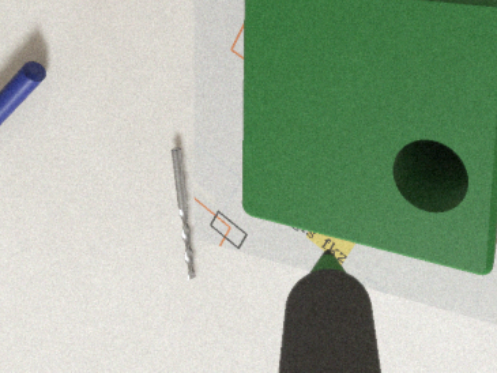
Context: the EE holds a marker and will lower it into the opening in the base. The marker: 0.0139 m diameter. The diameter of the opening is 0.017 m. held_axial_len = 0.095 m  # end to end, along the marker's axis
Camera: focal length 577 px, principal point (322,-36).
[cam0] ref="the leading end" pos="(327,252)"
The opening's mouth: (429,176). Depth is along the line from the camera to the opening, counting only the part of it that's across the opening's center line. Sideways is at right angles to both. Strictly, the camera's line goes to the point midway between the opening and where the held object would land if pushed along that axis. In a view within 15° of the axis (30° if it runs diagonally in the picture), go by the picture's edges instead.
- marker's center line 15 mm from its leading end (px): (328,301)
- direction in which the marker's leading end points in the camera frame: [0.00, -0.02, 1.00]
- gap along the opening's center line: 27.9 mm
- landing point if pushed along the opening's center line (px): (369,184)
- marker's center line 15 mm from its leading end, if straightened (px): (295,305)
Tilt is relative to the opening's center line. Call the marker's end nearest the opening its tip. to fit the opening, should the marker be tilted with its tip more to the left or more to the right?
right
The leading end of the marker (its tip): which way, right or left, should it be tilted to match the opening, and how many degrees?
Right, 17°
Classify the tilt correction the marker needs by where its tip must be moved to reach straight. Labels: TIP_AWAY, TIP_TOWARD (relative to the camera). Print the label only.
TIP_TOWARD
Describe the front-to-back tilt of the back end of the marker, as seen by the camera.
Leaning toward the camera
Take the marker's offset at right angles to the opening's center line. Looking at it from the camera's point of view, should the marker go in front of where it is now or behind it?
front
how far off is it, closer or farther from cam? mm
farther, 9.8 mm
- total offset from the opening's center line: 14.6 mm
